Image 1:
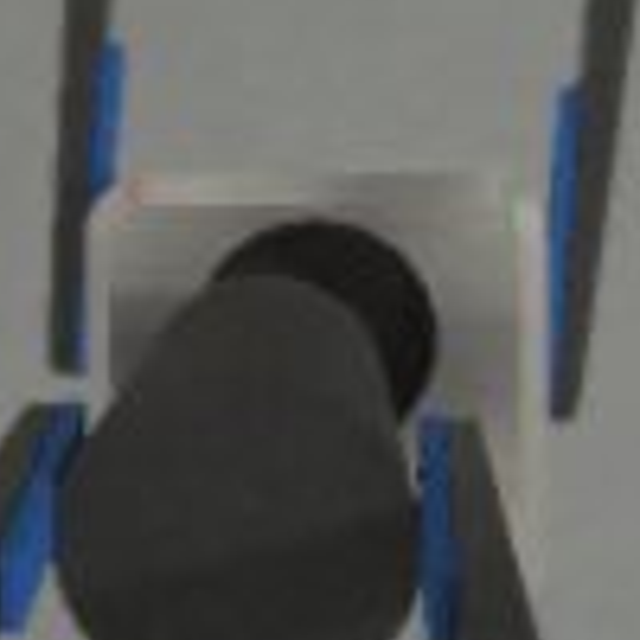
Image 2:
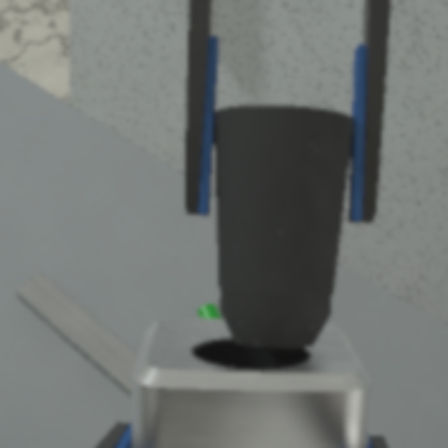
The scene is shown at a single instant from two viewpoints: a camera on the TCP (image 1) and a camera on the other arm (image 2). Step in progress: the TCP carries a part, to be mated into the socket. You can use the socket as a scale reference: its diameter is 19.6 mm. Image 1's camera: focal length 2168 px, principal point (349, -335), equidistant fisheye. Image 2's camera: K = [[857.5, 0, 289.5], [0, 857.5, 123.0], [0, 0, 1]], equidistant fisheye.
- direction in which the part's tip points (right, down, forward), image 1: [0.01, 0.01, 1.00]
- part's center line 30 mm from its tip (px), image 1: (245, 498)
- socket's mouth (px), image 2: (250, 352)

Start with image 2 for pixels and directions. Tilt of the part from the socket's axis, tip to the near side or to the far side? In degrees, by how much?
near side, 8.9°

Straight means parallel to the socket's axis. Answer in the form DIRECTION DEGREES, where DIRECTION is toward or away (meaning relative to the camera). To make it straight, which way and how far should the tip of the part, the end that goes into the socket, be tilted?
away 8.9
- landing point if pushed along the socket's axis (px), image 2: (273, 349)
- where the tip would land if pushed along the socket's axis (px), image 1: (267, 366)
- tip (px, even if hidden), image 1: (266, 368)

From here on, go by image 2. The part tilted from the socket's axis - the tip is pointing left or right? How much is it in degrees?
left, 0.4°

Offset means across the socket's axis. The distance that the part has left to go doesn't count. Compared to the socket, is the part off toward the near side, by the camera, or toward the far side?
Toward the far side, 3 mm.

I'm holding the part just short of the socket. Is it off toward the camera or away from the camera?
It's off away from the camera.
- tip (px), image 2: (273, 343)

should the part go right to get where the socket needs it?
no

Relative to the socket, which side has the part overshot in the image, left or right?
Right
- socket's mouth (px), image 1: (315, 339)
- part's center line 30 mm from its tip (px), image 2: (281, 170)
